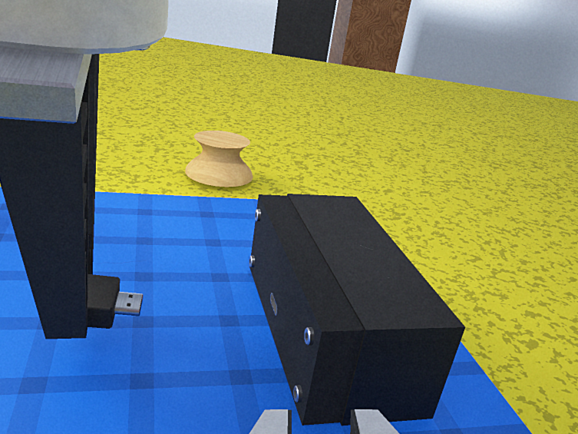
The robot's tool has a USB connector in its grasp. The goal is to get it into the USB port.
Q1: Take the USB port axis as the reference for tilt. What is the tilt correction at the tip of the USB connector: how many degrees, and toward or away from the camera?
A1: 4° away from the camera
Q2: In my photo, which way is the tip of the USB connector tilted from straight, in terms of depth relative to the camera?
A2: Toward the camera
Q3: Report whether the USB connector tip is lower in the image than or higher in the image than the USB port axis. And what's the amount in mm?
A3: 0.2 mm higher
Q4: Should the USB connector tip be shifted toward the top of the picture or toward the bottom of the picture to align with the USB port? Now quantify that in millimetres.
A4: 0.2 mm down
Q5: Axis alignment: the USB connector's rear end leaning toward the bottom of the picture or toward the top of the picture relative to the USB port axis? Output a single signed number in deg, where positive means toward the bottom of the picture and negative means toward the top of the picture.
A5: -6
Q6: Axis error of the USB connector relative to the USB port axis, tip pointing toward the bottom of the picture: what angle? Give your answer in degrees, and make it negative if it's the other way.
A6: 6
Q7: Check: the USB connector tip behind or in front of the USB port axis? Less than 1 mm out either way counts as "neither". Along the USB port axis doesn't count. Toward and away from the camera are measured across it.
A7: in front
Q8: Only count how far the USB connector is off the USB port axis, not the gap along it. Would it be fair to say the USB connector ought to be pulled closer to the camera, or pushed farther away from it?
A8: pushed
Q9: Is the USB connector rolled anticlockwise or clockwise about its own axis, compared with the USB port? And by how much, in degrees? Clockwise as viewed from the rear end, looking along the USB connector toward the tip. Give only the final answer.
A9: 7° clockwise
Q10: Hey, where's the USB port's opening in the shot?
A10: (273, 303)
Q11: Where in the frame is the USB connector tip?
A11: (141, 304)
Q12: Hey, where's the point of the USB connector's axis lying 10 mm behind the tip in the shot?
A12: (104, 301)
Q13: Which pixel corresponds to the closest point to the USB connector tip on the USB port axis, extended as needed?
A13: (141, 305)
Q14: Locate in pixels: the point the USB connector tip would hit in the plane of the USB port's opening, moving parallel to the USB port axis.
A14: (275, 303)
